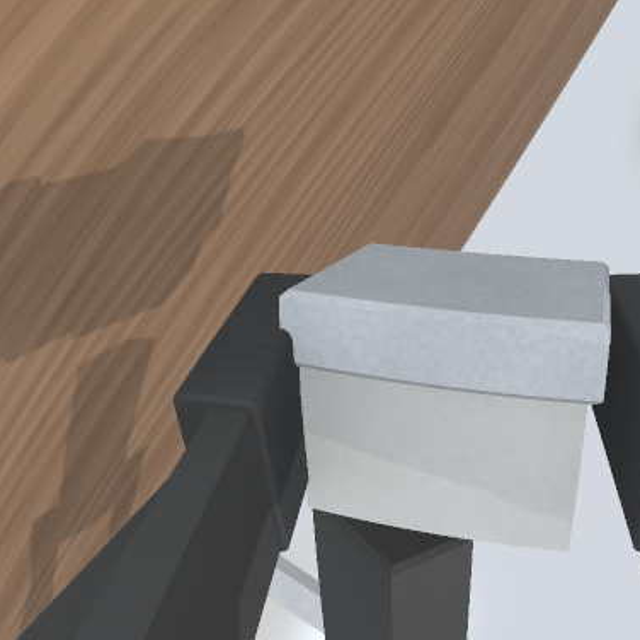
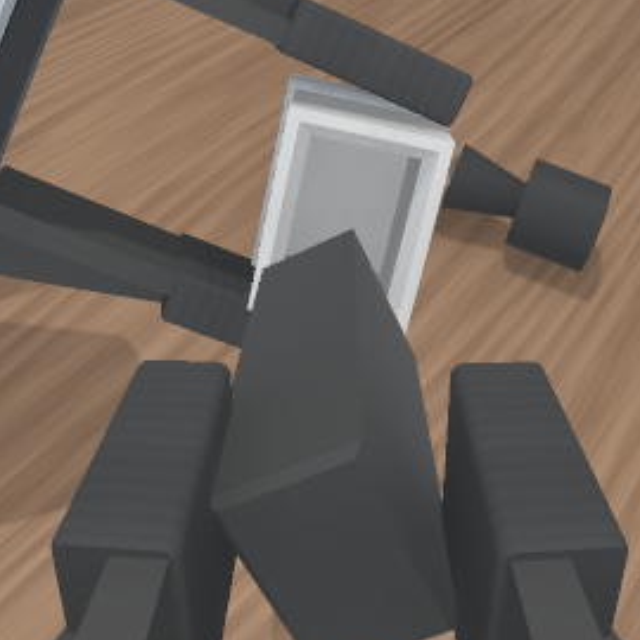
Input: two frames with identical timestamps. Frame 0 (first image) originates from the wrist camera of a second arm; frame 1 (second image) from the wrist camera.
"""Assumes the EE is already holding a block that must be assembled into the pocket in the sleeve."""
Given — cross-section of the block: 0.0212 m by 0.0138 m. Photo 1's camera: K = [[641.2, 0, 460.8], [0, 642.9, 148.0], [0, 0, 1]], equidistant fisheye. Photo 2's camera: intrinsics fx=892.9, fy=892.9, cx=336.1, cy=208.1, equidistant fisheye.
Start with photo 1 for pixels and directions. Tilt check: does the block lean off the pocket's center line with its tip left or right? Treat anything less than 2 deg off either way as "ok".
ok
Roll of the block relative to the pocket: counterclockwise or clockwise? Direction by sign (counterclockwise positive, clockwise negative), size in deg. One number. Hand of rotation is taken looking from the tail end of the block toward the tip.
38
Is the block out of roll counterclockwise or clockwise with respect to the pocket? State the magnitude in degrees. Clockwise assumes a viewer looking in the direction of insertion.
counterclockwise, 38 deg
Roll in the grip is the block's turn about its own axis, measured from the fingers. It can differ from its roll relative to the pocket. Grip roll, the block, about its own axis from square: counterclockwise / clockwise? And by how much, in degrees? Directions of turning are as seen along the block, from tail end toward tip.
counterclockwise, 25 deg
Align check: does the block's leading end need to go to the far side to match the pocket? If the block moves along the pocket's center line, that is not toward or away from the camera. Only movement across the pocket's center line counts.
no
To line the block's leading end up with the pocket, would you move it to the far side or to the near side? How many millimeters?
near side, 3.4 mm
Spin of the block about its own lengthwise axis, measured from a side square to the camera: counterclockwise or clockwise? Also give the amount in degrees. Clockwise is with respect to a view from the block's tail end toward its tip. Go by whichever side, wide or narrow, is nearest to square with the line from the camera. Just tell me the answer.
clockwise, 34 deg
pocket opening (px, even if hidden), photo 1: (455, 481)
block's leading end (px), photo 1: (388, 515)
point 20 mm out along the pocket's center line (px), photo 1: (451, 586)
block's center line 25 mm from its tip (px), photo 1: (391, 629)
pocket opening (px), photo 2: (348, 228)
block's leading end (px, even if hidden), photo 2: (340, 311)
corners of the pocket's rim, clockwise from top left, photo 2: (310, 137), (423, 162), (385, 314), (277, 291)
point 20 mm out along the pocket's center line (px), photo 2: (349, 271)
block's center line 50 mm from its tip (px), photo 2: (338, 510)
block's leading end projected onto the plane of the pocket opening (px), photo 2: (340, 290)
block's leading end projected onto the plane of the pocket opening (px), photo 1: (388, 466)
